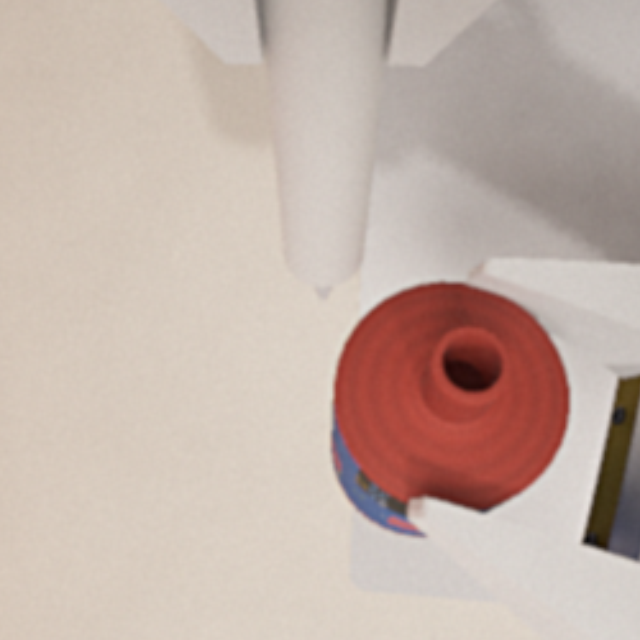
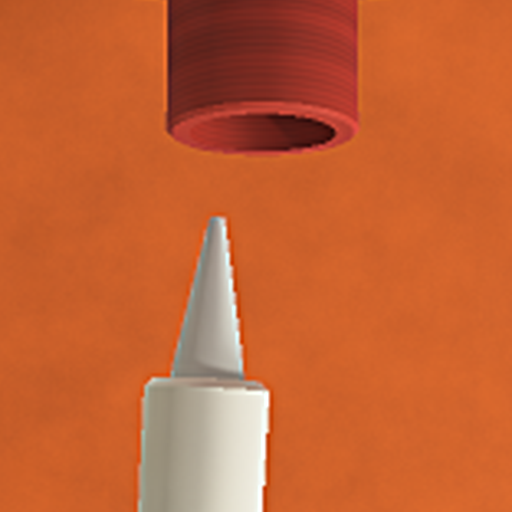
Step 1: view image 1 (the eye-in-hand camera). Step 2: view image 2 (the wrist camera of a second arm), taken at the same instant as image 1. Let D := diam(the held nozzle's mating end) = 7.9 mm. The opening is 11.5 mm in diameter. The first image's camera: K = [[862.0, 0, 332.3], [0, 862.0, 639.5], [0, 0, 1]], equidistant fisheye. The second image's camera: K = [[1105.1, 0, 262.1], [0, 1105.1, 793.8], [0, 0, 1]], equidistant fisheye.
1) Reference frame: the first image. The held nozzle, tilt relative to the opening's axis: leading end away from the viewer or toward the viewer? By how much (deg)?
Toward, 3.5°
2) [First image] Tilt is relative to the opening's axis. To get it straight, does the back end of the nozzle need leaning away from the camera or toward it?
Toward the camera
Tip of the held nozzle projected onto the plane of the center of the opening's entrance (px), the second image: [217, 207]
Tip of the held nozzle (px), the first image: [323, 296]
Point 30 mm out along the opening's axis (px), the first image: [505, 309]
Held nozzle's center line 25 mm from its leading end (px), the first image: [323, 233]
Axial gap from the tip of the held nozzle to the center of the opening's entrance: 1.2 mm
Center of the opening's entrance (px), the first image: [472, 363]
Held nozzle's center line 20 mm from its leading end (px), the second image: [205, 403]
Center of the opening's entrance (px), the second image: [262, 133]
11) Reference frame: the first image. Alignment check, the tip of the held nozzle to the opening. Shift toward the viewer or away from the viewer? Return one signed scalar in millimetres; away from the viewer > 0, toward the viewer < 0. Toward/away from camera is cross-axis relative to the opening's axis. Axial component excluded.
-4.6
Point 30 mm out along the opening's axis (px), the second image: [262, 500]
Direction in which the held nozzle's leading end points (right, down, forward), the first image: [-0.01, 0.02, 1.00]
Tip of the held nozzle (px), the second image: [217, 218]
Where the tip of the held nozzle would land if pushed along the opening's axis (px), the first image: [323, 299]
